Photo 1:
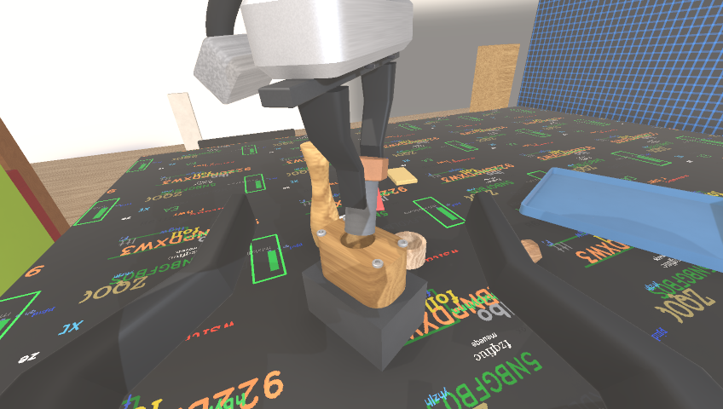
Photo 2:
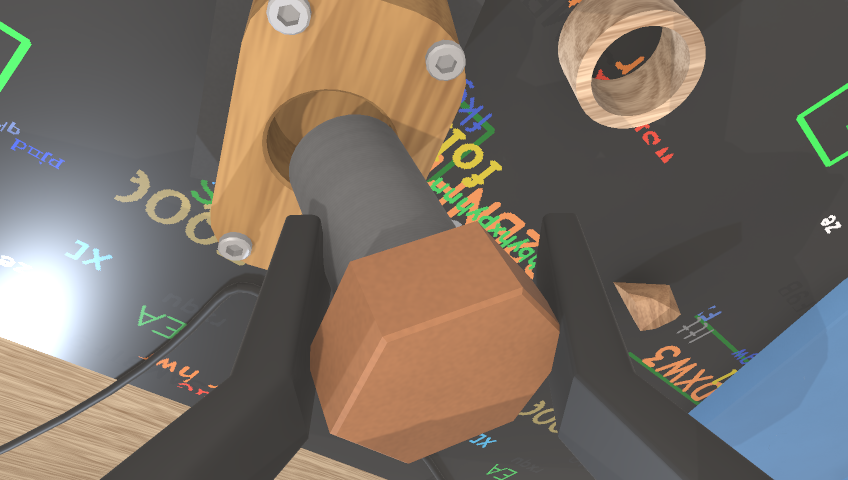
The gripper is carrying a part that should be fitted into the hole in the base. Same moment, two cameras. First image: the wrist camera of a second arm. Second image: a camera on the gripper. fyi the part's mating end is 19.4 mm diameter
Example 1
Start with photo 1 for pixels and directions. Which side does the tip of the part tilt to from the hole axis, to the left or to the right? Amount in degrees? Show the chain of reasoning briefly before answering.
Tip at x=359, y=230
30 mm back along its center line: x=362, y=184
If it were straight, that would be at x=357, y=187
The difference has a component of 5.4 px to the right
At about 1.67 px/mm, that's 5.4 / 1.67 = 3.2 mm
Its rear end leans asin(3.2 / 30) = 6° that way, so its tip points to the left
Final answer: 6 degrees left

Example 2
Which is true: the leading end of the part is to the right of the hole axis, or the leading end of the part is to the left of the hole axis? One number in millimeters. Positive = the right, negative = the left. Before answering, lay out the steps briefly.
Tip at x=359, y=230, hole at x=357, y=237
Gap along the axis ≈ 4.0 mm
Pushed straight in, it lands at x=360, y=235
Its miss has a component of 2.6 px to the right
Scale that way ≈ 1.56 px/mm
Offset = 2.6 / 1.56 = 1.7 mm
Final answer: 1.7

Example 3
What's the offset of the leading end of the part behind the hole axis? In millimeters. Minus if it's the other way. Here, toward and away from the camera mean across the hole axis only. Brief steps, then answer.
Photo 1: tip at x=359, y=230, hole at x=357, y=237
Photo 2: tip at x=347, y=166, hole at x=331, y=149
Let g be the gap along the axis, d the offset away from photo 1's camera, and s the offset to the right in photo 1
s ≈ 1.7 mm
In photo 1 it looks 4.5 mm out along the axis: 0.82 g + 0.57 d = 4.5
In photo 2 it looks 2.6 mm across the axis (right is positive): 0.85 d + 0.52 s = 2.6
Solving: g = 4.1 mm, d = 2.0 mm
Final answer: 2.0

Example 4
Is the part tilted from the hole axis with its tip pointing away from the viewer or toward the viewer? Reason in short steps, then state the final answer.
If it were straight, the part would be seen about 57° from end-on
It's seen about 72° from end-on
Its rear end leans 72 - 57 = 15° away from the viewer, so its tip points toward the viewer
Final answer: toward

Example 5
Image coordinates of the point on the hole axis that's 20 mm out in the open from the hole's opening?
x=355, y=210

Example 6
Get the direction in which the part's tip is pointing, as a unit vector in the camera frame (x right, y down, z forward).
[-0.06, 0.97, 0.22]

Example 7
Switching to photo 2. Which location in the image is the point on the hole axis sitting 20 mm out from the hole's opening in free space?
x=329, y=229

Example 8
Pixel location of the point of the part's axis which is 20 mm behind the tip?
x=386, y=243

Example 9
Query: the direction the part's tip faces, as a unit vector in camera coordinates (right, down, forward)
[-0.37, -0.63, 0.68]

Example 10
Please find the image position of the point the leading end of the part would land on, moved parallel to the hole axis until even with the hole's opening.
x=347, y=152

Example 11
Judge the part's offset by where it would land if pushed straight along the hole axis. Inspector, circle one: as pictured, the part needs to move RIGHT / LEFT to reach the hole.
Left

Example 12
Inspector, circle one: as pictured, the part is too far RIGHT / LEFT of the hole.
Right
